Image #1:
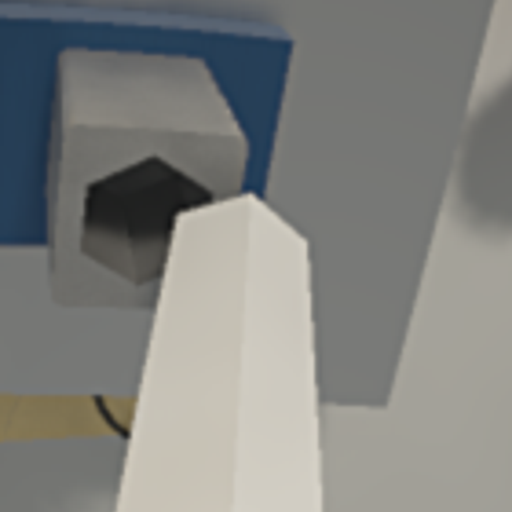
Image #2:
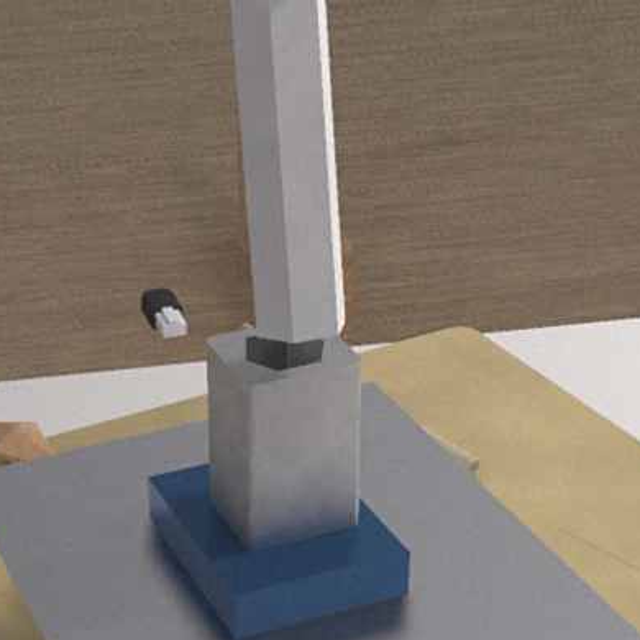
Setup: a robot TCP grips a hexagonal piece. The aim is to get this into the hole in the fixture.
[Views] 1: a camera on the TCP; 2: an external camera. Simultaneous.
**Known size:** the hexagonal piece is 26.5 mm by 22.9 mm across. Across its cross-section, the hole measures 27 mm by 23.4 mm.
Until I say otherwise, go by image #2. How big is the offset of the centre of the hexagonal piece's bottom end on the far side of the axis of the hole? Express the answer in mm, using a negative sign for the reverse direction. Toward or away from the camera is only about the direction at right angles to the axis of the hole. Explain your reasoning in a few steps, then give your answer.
Image #2: tip at [301, 329], hole at [282, 349]
Image #1: tip at [234, 261], hole at [146, 222]
Let g be the gap along the axis, d the offset away from image #2's camera, and s the offset to the right in image #2
s ≈ 5.3 mm
In image #2 it looks 5.7 mm out along the axis: 0.89 g + 0.46 d = 5.7
In image #1 it looks 10.4 mm out along the axis: 0.4 g - 0.63 d - 0.67 s = 10.4
Solving: g = 13.4 mm, d = -13.6 mm
So: -13.6
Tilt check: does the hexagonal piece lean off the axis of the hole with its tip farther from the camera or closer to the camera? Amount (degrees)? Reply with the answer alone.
10° closer
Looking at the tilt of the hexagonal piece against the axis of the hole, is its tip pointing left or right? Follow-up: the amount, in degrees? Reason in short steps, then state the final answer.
Tip at [301, 329]
50 mm back along its center line: [288, 154]
If it were straight, that would be at [302, 162]
The difference has a component of 13.0 px left
At about 3.71 px/mm, that's 13.0 / 3.71 = 3.5 mm
Its tail end leans asin(3.5 / 50) = 4° that way, so its tip points right
So: 4° right
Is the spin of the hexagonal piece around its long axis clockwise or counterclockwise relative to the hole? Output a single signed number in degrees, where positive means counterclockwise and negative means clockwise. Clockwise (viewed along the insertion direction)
-4
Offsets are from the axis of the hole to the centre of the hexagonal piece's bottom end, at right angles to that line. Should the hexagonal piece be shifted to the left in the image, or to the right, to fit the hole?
It should be shifted to the left.
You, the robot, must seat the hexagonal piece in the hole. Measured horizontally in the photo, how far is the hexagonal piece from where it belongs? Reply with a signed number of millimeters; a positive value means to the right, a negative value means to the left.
+5.3 mm
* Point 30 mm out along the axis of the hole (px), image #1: [162, 293]
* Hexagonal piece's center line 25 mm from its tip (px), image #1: [229, 322]
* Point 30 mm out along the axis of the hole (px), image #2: [282, 256]
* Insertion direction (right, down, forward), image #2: [0.05, 0.87, 0.49]
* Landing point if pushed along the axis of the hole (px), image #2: [301, 371]
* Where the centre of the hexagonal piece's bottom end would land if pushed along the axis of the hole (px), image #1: [223, 231]
